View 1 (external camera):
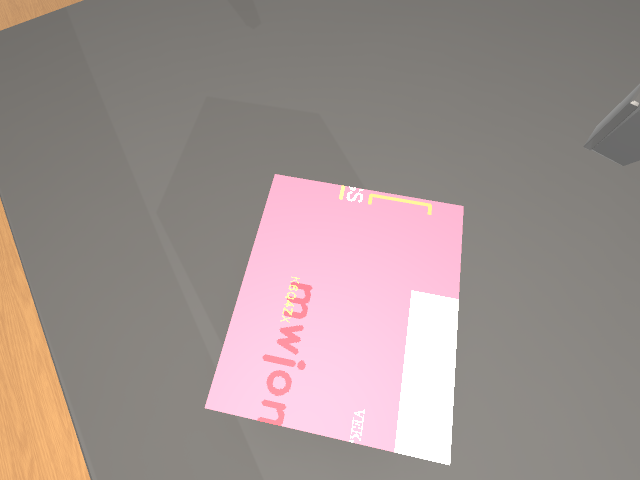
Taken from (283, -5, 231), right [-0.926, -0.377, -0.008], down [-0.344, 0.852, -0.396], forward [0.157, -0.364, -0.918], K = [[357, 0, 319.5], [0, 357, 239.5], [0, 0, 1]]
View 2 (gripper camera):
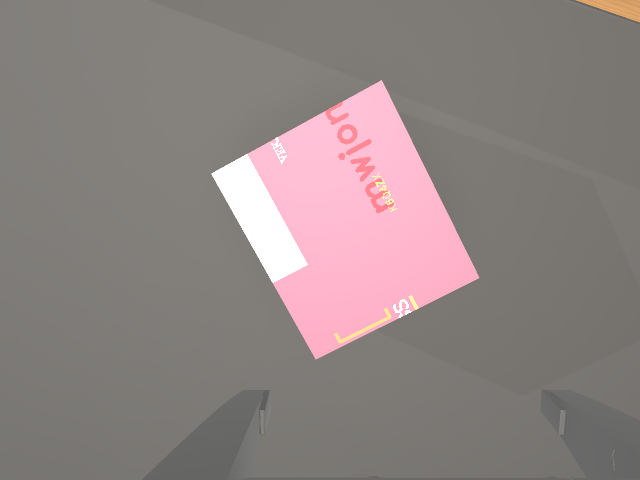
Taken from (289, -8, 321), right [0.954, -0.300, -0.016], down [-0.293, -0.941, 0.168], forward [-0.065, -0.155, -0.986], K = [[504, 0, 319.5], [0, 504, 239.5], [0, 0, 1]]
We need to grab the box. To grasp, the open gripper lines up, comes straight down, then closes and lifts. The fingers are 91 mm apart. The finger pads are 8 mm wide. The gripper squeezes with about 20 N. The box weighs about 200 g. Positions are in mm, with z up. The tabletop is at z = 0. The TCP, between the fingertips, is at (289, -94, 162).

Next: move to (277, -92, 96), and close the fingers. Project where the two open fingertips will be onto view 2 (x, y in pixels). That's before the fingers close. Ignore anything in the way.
(259, 336) and (454, 336)

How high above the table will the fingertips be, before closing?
96 mm

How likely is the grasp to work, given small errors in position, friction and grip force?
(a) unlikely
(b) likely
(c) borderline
a
